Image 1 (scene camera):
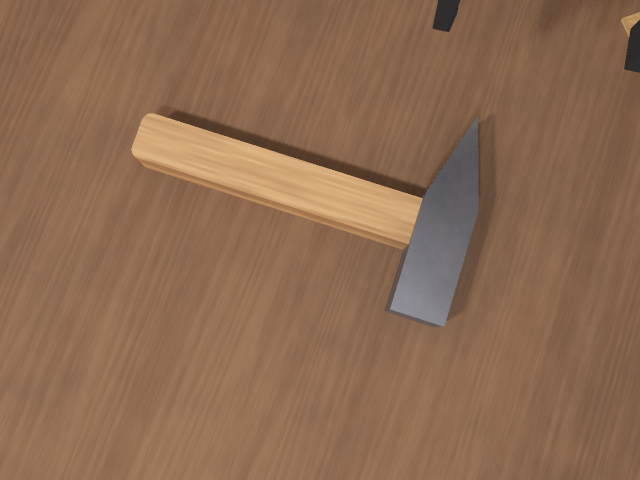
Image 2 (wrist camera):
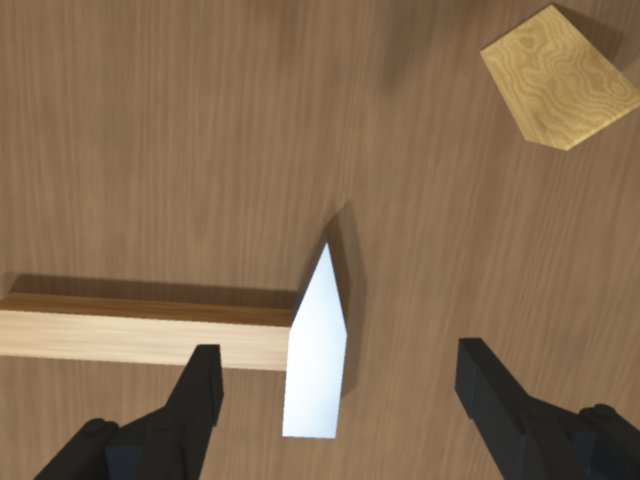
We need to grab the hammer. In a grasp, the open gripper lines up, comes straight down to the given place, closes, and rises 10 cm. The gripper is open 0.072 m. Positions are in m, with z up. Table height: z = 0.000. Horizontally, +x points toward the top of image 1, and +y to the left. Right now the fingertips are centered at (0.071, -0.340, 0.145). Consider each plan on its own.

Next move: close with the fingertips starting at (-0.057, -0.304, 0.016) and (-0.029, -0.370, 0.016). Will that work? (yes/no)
no

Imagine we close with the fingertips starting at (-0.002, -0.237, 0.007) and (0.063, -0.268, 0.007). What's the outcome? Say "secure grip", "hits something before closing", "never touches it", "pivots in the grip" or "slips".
pivots in the grip

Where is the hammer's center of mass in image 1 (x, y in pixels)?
(423, 233)

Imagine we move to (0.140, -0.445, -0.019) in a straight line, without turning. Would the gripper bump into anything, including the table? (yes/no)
yes
